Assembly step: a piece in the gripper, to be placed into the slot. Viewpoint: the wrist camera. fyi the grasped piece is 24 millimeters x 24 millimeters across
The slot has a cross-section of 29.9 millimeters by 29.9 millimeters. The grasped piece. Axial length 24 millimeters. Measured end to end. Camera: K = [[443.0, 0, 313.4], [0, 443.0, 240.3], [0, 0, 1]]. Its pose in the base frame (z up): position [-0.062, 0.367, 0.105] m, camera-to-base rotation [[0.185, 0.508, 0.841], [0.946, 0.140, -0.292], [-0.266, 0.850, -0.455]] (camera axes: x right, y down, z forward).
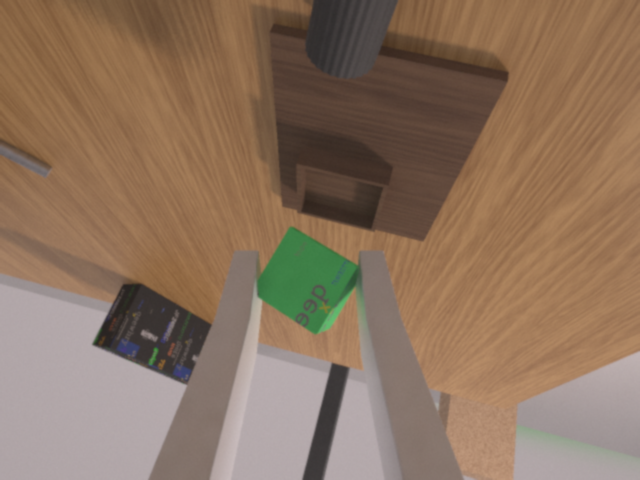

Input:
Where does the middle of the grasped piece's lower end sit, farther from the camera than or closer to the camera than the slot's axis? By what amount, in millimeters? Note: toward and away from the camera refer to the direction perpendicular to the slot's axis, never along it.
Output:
Closer, 14.0 mm
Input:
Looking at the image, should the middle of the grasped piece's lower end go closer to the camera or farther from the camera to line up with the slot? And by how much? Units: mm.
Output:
Farther, 14.0 mm
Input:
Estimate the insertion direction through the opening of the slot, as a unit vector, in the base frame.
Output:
[0.00, 0.00, -1.00]
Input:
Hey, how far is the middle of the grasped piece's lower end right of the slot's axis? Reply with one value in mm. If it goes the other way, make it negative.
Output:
2.0
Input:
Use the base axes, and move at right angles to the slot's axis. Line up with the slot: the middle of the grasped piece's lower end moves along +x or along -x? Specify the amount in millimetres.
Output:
+x, 12.8 mm
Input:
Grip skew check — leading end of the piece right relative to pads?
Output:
Yes
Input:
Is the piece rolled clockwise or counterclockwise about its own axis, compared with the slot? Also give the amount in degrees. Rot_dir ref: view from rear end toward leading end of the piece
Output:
Counterclockwise, 4 deg
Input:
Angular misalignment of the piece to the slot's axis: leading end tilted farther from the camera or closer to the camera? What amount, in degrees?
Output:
Closer, 26 deg
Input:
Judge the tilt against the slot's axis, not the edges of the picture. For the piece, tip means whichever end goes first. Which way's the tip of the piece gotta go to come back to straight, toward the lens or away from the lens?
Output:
Away
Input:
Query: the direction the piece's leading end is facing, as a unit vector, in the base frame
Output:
[-0.34, 0.36, -0.87]
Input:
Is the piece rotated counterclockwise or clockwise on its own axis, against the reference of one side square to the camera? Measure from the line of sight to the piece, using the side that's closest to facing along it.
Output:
Counterclockwise
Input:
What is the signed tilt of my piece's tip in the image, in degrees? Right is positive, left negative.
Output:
14°
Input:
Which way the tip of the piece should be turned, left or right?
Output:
It should be turned to the left.
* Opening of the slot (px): (338, 200)
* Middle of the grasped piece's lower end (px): (330, 248)
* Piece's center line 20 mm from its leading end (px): (298, 301)
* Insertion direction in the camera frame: [0.27, -0.85, 0.45]
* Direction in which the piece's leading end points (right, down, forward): [0.51, -0.86, 0.00]
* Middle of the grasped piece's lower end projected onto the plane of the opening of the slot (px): (349, 181)
